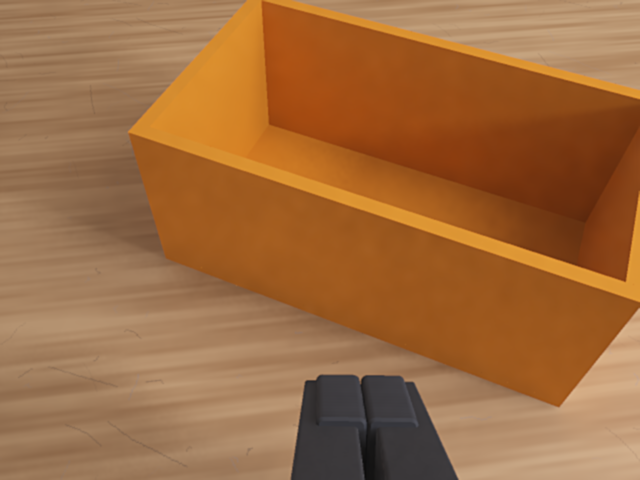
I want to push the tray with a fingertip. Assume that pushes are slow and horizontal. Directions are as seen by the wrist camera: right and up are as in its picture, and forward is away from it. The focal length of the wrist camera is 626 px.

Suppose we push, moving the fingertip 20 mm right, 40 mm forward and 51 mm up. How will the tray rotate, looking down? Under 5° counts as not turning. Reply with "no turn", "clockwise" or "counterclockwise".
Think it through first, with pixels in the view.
The push goes from [358, 424] to [423, 195].
In the view, it goes mostly up.
The center of mass is at [394, 197]. Projected to the push's height, it's at [401, 155].
The push's line passes right of the center of mass.
Pushing up, right of the center of mass, turns it counterclockwise.
Answer: counterclockwise
